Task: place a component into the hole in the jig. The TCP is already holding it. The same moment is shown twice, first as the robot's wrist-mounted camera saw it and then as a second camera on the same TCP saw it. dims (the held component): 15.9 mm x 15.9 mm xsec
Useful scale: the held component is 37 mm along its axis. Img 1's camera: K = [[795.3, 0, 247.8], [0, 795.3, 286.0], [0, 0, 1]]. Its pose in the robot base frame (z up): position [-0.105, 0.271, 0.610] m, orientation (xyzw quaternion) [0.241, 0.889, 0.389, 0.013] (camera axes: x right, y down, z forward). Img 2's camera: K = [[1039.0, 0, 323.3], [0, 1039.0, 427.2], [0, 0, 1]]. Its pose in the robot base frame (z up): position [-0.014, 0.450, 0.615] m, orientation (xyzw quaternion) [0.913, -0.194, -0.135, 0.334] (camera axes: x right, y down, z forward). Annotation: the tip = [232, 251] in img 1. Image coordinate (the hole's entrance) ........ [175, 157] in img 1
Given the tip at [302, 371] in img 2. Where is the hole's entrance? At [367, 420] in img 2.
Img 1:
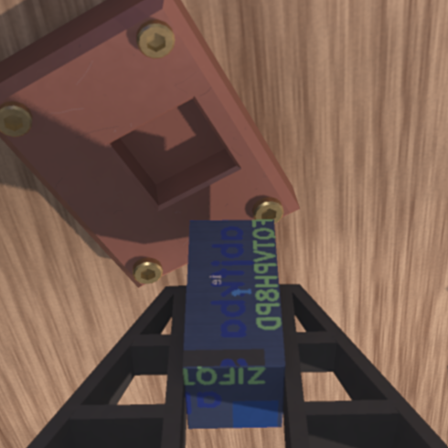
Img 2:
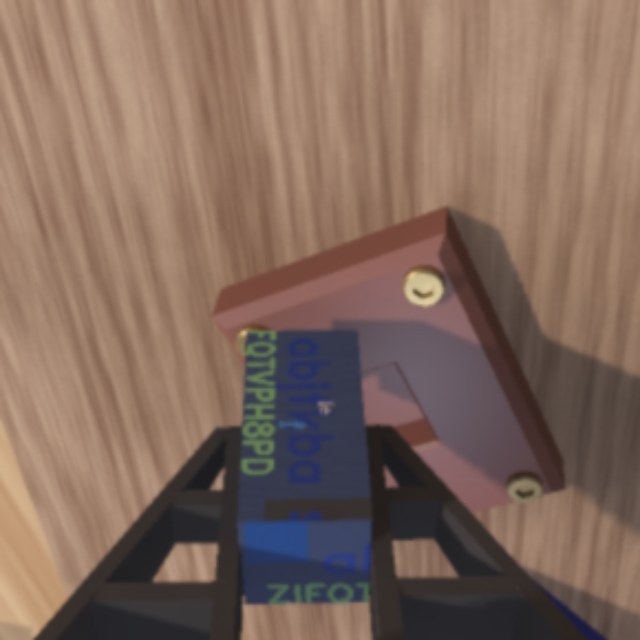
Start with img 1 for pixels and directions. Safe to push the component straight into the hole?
Not yet. Swing the component's tail end 7.8 deg right and 2.6 deg away from the camera, pivoting on its tip. Roll it 26.7 deg counterclockwise, as seen from its tail end. Move the component 0.72 cm left and 1.77 cm towards the camera. Then guide it straight in.
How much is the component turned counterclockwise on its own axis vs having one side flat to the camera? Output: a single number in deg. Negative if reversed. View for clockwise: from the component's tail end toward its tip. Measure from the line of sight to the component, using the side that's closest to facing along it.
0.0
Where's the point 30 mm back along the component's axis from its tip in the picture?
[234, 368]
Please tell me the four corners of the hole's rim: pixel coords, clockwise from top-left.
[109, 145], [192, 100], [237, 167], [158, 207]
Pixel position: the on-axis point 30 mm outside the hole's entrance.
[193, 265]
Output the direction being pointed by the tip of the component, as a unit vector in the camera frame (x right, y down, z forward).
[-0.02, -0.69, 0.73]
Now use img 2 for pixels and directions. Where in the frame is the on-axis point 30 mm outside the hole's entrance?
[349, 557]
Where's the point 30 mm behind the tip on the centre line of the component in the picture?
[305, 524]
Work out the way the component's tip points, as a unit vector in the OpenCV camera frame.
[-0.02, -0.69, 0.73]
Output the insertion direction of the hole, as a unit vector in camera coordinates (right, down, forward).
[0.12, -0.66, 0.74]
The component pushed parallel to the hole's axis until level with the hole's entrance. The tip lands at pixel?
[310, 334]
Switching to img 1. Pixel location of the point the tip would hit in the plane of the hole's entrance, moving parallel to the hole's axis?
[225, 220]
